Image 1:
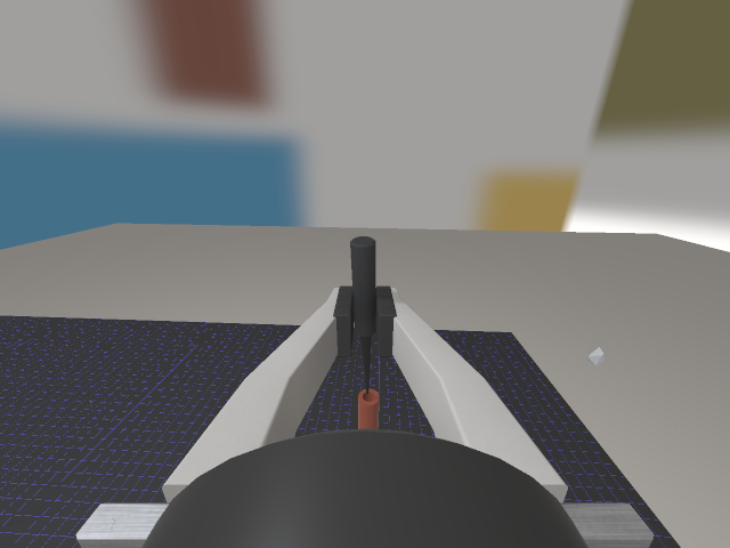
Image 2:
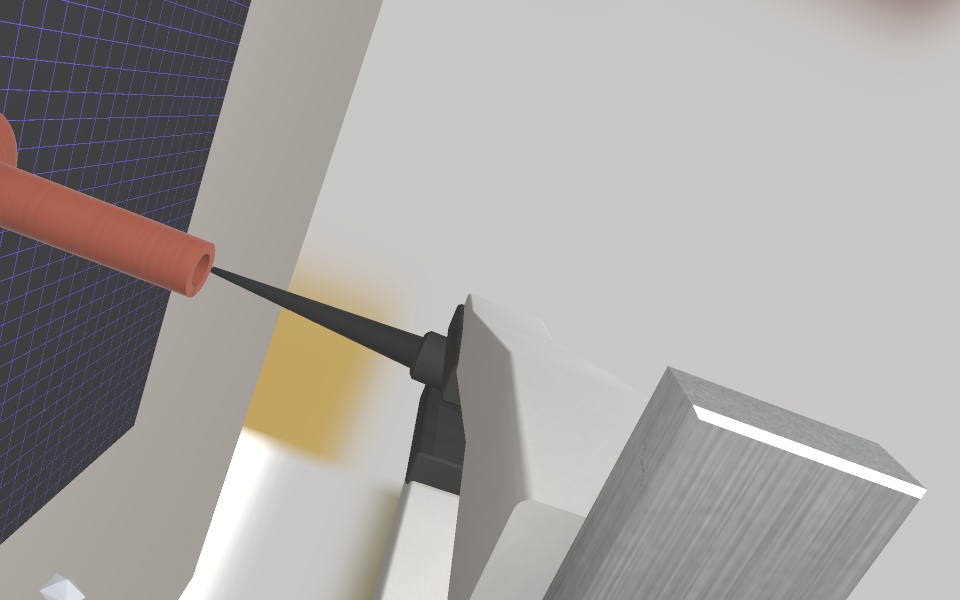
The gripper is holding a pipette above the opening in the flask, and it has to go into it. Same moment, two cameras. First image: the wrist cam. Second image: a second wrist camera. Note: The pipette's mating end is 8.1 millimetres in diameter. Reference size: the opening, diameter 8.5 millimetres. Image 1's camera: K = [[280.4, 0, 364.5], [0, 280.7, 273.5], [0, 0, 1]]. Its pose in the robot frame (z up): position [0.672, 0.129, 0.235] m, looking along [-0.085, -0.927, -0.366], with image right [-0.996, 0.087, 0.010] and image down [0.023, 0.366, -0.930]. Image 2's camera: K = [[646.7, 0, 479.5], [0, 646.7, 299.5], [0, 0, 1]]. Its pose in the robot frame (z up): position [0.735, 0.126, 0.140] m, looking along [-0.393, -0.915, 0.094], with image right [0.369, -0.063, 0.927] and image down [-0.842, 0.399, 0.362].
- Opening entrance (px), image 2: (201, 270)
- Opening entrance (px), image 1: (368, 396)
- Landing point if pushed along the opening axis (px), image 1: (367, 395)
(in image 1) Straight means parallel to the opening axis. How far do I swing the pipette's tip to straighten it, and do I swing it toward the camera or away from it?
8°, toward the camera
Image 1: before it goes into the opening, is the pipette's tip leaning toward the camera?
no
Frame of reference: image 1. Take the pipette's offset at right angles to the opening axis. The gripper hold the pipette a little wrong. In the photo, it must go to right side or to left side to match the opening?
Right side
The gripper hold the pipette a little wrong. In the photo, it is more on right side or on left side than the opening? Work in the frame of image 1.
Left side
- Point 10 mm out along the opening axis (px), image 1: (369, 384)
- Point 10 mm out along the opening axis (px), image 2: (240, 285)
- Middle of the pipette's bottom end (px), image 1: (367, 393)
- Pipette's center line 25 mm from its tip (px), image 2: (306, 307)
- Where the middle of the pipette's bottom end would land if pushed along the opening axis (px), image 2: (203, 266)
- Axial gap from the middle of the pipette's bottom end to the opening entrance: 2.4 mm
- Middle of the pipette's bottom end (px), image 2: (212, 269)
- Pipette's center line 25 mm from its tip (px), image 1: (366, 366)
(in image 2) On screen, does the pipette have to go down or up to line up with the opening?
Down
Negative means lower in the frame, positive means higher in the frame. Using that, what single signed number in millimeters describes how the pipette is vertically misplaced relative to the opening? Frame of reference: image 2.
+1.1 mm
